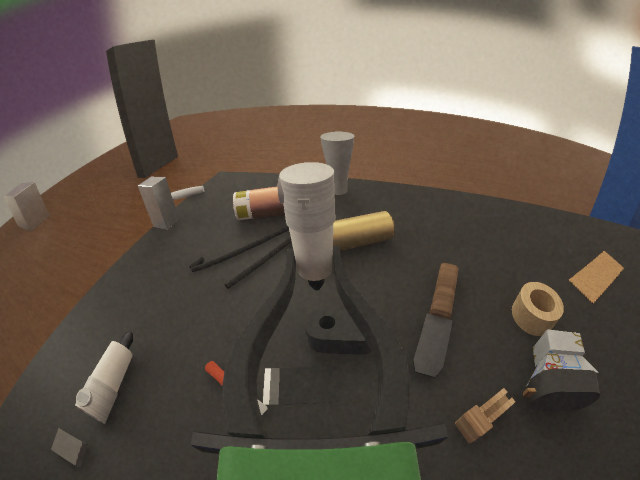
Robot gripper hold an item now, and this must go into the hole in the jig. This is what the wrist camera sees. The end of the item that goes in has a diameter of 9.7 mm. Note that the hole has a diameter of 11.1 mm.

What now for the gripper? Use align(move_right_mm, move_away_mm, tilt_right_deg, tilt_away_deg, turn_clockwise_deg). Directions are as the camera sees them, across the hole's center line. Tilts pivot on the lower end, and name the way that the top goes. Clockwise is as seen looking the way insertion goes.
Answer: align(4.7, -6.6, 0, 0, 0)
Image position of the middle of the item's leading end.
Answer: (316, 287)
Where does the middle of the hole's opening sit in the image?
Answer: (327, 322)
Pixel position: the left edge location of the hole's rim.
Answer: (318, 323)
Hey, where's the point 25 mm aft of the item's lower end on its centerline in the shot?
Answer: (314, 256)
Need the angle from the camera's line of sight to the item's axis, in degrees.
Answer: 43.7
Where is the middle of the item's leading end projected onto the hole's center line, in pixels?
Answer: (325, 295)
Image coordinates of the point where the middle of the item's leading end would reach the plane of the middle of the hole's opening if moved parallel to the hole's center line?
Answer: (319, 315)
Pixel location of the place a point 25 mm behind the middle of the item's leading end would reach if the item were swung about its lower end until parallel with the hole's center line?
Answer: (314, 256)
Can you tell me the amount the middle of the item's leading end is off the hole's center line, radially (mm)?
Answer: 8.1
